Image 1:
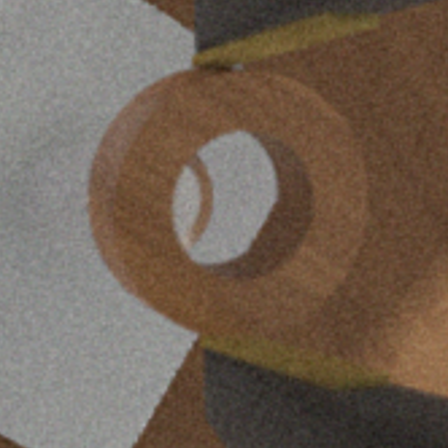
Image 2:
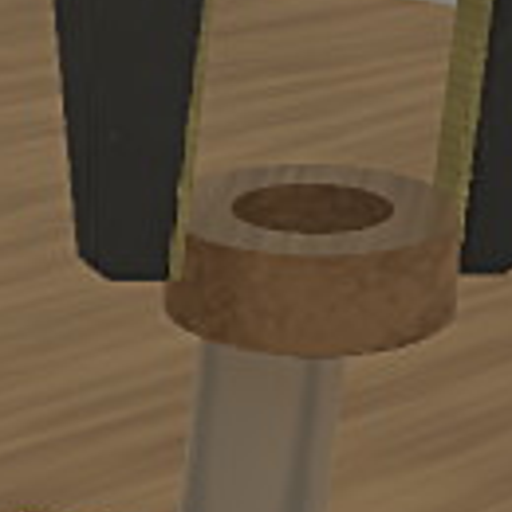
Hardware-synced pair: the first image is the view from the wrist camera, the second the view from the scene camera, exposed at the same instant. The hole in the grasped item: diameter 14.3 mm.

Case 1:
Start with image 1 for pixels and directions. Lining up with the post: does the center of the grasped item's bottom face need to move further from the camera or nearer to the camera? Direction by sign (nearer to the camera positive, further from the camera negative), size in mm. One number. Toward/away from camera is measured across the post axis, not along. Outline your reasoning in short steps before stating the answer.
Image 1: leading end at (211, 193), post at (155, 197)
Image 2: leading end at (309, 307), post at (276, 312)
Let g be the gap along the axis, d the offset away from image 1's camera, and s the offset downward in image 1
s ≈ -0.2 mm
In image 1 it looks 5.6 mm out along the axis: 0.26 g + 0.97 d = 5.6
In image 2 it looks 0.8 mm out along the axis: 0.97 g - 0.21 d - 0.12 s = 0.8
Solving: g = 1.9 mm, d = 5.3 mm
Answer: +5.3
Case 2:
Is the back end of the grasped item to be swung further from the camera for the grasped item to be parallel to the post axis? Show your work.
If it were straight, the grasped item would be seen about 17° from end-on
It's seen about 21° from end-on
Its back end leans 21 - 17 = 4° further from the camera, so its leading end points nearer to the camera
Answer: No
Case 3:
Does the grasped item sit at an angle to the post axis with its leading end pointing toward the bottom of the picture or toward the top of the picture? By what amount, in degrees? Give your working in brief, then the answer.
Leading end at (211, 193)
10 mm back along its center line: (247, 206)
If it were straight, that would be at (242, 192)
The difference has a component of 14.1 px toward the bottom of the picture
At about 10.61 px/mm, that's 14.1 / 10.61 = 1.3 mm
Its back end leans asin(1.3 / 10) = 7° that way, so its leading end points toward the top of the picture
Answer: 7° up
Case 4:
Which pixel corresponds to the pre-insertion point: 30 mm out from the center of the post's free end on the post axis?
(250, 195)
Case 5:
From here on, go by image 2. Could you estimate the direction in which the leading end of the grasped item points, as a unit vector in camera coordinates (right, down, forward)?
[0.03, 0.93, 0.36]
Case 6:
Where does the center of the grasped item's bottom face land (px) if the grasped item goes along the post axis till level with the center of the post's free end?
(306, 328)
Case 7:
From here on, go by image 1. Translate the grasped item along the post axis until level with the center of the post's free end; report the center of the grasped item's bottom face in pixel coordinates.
(205, 193)
